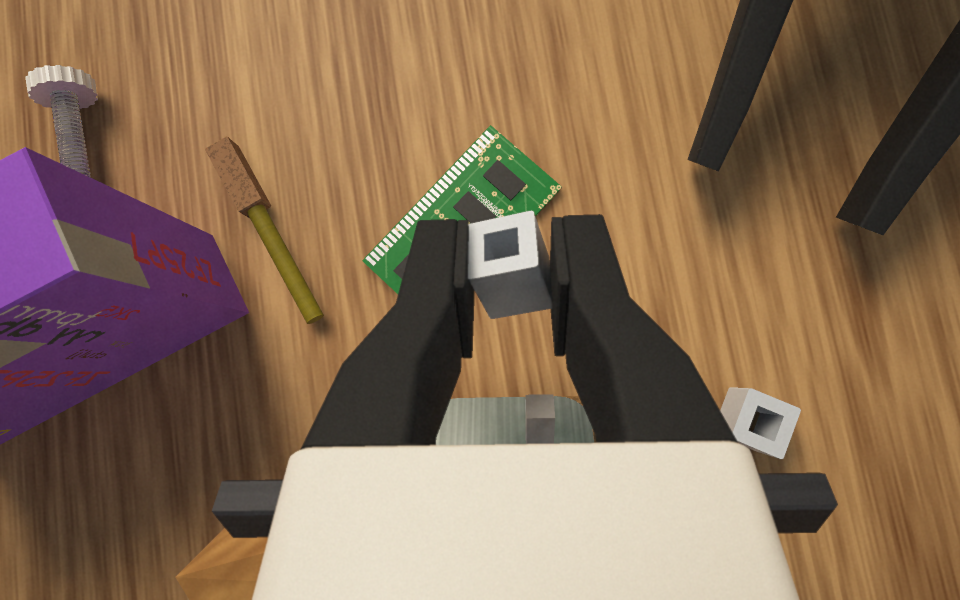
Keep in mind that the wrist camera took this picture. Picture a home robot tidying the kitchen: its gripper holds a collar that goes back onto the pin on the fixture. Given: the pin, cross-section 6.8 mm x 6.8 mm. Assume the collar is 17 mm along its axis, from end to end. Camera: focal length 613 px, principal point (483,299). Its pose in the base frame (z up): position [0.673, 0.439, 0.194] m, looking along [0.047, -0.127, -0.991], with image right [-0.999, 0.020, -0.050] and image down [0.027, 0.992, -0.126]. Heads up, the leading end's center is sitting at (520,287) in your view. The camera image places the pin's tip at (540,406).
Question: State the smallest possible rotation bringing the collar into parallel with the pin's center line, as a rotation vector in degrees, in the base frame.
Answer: [10, -11, -8]

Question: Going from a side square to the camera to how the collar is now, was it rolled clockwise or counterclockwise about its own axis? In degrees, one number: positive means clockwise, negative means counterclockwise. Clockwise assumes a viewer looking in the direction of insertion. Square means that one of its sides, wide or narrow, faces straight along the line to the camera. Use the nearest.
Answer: 16

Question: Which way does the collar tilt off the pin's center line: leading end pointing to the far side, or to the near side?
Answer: Far side

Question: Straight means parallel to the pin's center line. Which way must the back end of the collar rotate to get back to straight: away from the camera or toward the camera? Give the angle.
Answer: Away from the camera, 11°

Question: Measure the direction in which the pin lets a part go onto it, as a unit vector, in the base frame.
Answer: [0.00, 0.60, -0.80]

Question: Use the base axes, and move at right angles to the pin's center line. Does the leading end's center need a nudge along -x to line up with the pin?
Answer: Yes

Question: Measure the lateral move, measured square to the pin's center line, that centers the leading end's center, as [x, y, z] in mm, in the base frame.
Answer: [-4.2, 12.8, 9.7]

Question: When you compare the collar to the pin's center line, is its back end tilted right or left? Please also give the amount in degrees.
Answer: 13° left

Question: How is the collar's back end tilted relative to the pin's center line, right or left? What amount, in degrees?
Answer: 13° left

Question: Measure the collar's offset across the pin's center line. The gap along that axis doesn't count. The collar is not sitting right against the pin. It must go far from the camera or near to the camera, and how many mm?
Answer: Near to the camera, by 15.8 mm.

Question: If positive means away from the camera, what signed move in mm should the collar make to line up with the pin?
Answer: -15.8 mm
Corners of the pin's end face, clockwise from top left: (525,394), (553,394), (555,417), (526,418)
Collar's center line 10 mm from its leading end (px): (509,262)
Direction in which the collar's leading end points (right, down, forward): [0.29, 0.54, 0.79]
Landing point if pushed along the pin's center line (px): (521,355)
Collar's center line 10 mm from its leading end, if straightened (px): (519,255)
